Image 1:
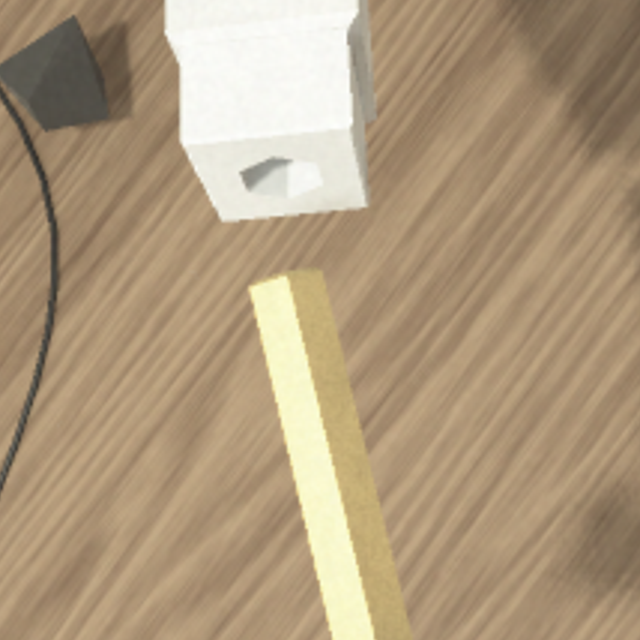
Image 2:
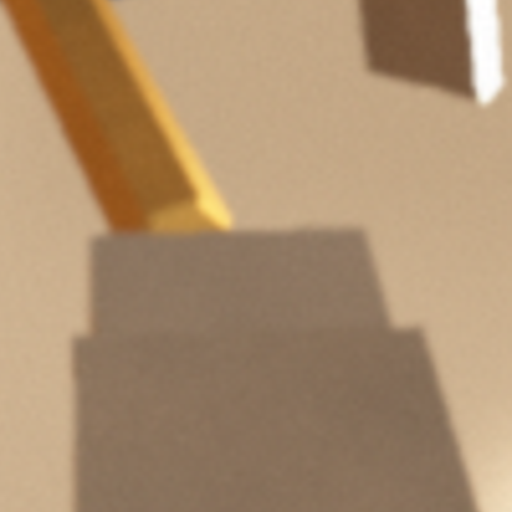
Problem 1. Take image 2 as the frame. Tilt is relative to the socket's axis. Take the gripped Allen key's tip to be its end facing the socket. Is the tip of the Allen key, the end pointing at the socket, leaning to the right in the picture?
Yes
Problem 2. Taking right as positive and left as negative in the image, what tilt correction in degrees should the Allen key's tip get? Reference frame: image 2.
-16°
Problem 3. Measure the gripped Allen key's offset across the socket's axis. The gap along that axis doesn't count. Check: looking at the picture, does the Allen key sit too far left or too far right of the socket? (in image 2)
Too far left
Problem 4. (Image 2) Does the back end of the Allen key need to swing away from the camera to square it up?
Yes
